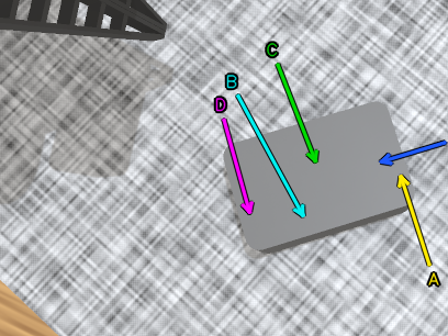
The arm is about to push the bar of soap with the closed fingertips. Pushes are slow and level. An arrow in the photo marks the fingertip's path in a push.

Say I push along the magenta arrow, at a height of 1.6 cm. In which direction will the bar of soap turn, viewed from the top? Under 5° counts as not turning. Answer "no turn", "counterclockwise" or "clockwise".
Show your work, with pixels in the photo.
The push goes from (223, 119) to (249, 212).
In the photo, it goes mostly down.
The center of mass is at (320, 179).
The push's line passes left of the center of mass.
Pushing down, left of the center of mass, turns it counterclockwise.
Answer: counterclockwise
